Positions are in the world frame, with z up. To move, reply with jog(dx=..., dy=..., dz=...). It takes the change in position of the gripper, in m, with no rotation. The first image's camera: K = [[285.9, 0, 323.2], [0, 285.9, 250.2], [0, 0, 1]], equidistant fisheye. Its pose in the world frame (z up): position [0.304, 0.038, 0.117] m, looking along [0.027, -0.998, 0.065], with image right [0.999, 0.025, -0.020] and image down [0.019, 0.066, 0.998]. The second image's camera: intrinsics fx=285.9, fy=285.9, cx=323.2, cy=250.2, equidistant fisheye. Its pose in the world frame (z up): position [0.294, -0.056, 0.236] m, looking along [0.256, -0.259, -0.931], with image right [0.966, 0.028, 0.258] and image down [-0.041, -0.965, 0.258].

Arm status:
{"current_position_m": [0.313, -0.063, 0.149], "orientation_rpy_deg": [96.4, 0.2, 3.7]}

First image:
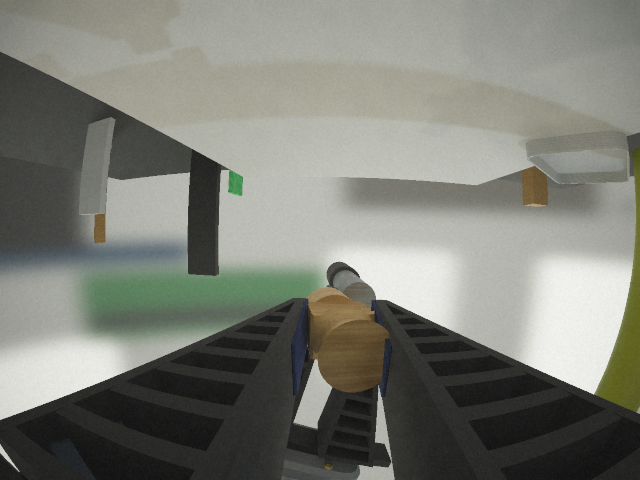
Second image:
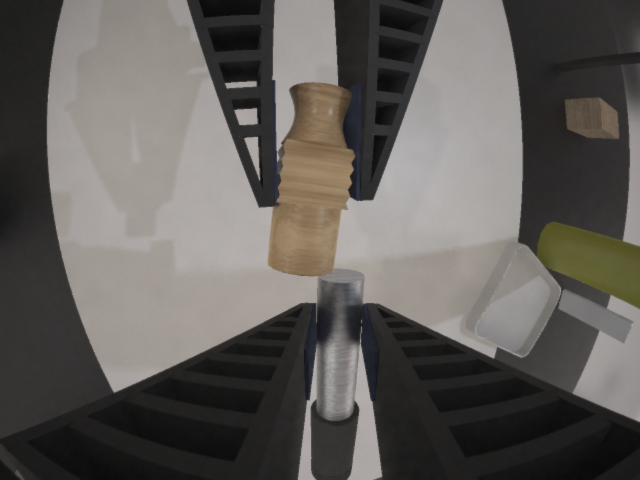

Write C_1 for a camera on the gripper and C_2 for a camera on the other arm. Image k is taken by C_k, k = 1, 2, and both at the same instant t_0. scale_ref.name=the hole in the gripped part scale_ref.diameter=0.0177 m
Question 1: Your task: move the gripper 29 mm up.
jog(dx=0.000, dy=0.000, dz=0.029)
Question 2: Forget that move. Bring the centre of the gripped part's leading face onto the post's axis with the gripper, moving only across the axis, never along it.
jog(dx=0.015, dy=0.000, dz=-0.004)
